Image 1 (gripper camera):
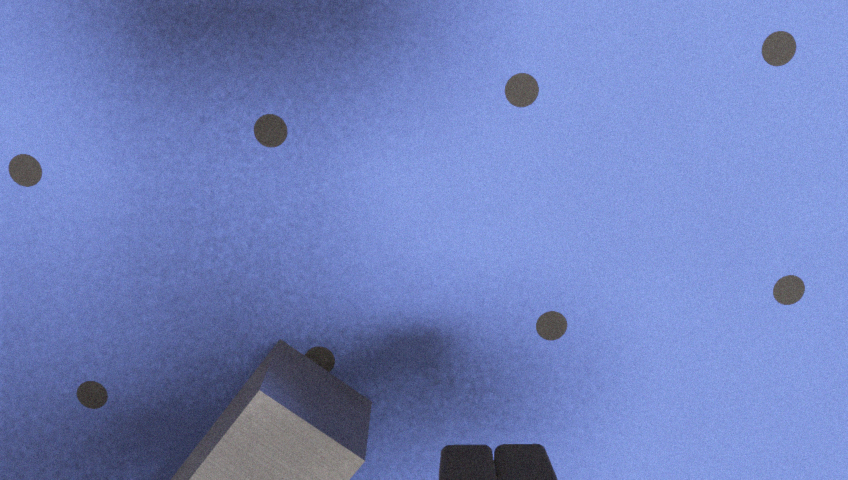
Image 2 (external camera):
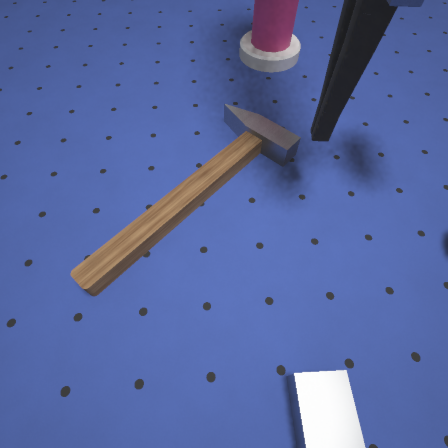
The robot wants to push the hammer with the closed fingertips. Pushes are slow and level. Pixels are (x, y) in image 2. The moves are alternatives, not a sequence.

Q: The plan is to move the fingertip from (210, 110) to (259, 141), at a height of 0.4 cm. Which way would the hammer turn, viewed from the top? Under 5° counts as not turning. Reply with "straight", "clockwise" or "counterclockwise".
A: clockwise

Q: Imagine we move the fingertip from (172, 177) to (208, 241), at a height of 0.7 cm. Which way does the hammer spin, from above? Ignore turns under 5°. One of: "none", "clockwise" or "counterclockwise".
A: counterclockwise

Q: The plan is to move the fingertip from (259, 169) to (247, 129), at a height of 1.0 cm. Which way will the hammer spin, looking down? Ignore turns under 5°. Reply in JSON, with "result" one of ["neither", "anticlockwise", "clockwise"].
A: {"result": "clockwise"}

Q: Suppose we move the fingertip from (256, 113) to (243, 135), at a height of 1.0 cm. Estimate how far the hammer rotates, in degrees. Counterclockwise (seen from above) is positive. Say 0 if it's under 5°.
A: 25

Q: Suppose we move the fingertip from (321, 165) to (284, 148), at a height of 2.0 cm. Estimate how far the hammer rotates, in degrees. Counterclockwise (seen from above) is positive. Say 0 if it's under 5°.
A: 0

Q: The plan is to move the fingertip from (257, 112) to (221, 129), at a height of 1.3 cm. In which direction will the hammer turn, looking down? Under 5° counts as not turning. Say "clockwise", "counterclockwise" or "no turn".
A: counterclockwise
